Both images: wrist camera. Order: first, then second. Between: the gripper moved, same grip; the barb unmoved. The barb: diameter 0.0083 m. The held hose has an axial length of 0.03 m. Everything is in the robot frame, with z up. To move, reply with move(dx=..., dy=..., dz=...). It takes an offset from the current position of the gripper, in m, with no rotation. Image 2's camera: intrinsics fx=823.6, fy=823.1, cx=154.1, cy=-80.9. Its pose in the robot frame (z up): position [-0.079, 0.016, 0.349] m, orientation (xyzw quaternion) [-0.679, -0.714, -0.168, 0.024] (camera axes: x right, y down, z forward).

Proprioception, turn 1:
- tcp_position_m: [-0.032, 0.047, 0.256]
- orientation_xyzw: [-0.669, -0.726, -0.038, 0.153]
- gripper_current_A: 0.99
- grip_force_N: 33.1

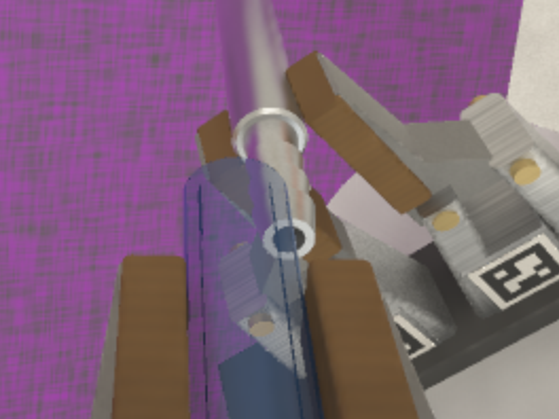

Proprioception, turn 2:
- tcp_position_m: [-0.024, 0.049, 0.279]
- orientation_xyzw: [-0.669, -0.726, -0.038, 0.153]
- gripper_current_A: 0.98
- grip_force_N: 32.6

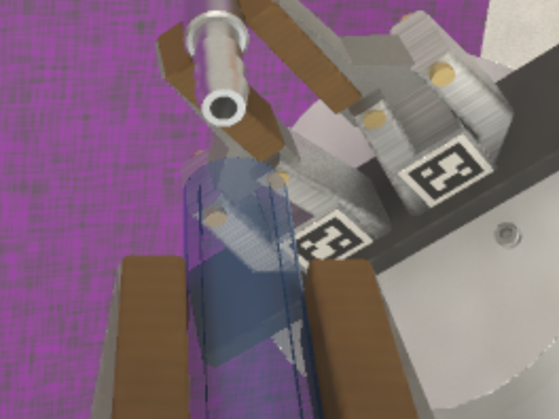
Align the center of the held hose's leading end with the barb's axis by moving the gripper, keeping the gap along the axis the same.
move(dx=0.005, dy=0.001, dz=-0.001)
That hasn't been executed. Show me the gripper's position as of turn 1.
[-0.032, 0.047, 0.256]
